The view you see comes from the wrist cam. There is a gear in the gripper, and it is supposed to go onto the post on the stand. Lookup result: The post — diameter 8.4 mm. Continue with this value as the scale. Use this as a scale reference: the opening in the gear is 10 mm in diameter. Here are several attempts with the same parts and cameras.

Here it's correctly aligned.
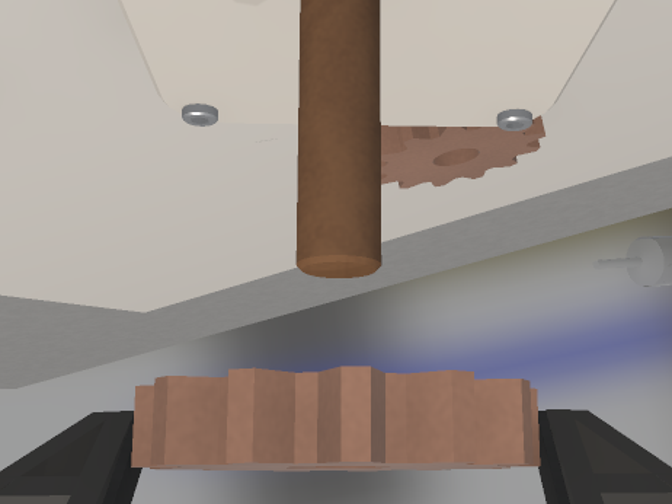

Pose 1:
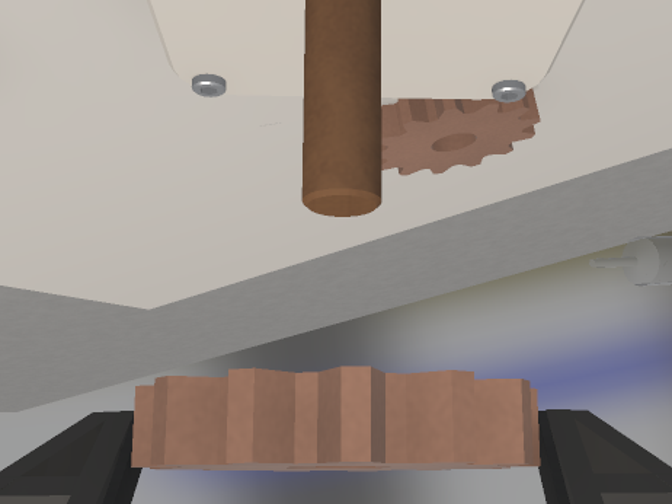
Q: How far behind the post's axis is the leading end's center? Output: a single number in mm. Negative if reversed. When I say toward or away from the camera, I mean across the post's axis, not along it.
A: -4.0

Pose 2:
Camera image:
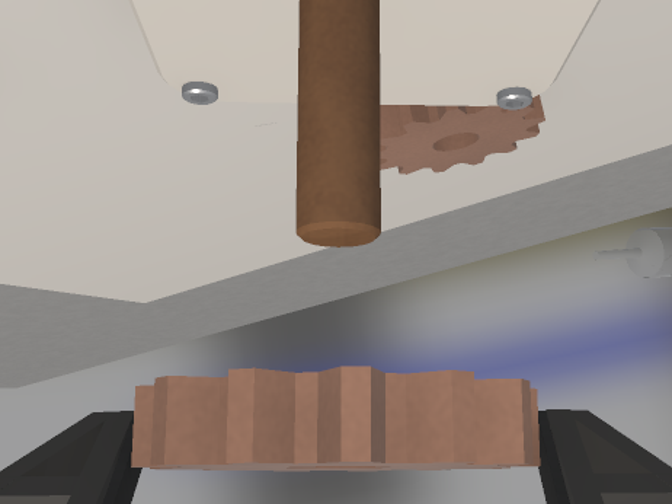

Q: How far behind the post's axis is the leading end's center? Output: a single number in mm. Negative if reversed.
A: 0.6

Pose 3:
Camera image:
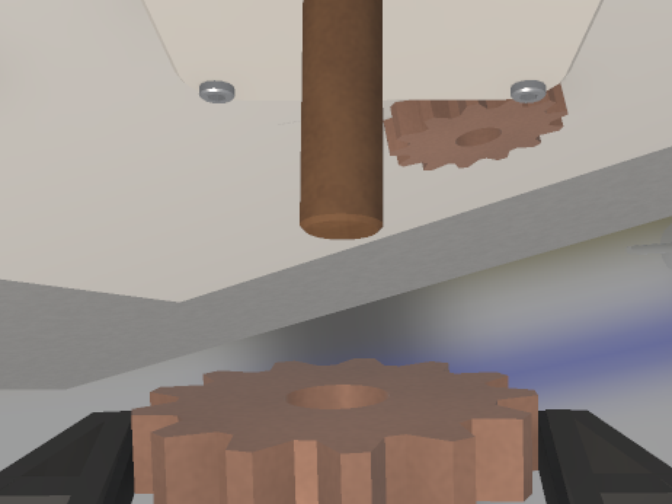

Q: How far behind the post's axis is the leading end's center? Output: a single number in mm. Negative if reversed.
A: -1.6

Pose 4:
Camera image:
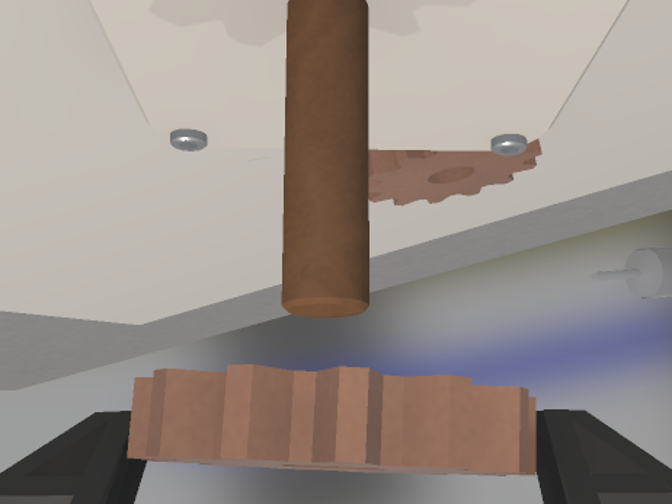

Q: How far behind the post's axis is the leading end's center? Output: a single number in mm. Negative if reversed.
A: 1.5

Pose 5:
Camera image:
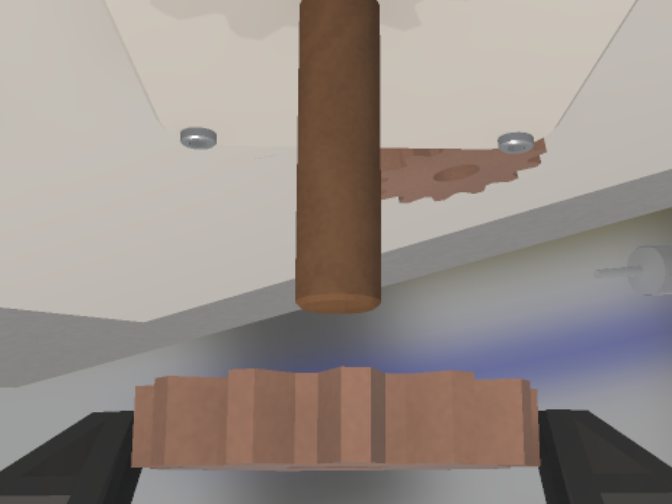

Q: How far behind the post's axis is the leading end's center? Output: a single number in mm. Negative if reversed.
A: 0.3

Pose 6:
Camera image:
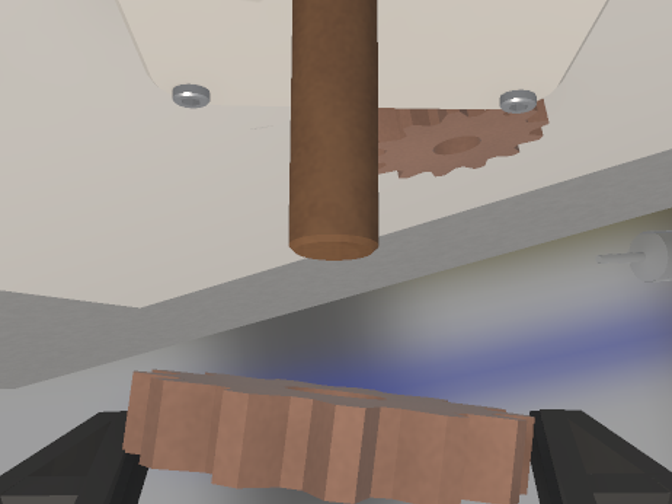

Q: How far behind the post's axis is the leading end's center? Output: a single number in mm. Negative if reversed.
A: 5.0

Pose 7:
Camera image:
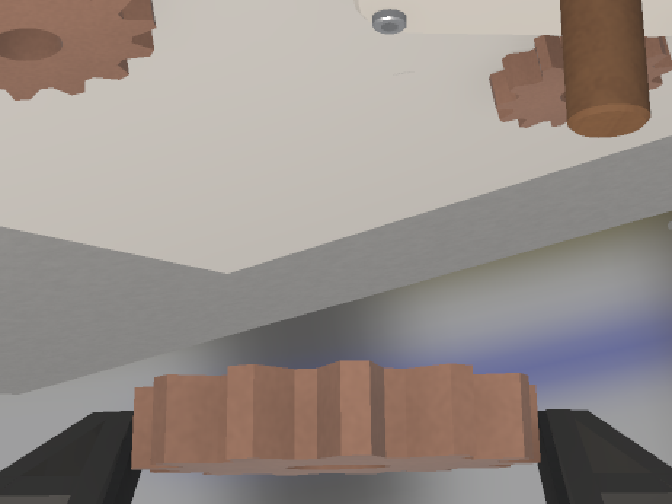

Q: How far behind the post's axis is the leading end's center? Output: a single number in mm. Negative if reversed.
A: -3.3
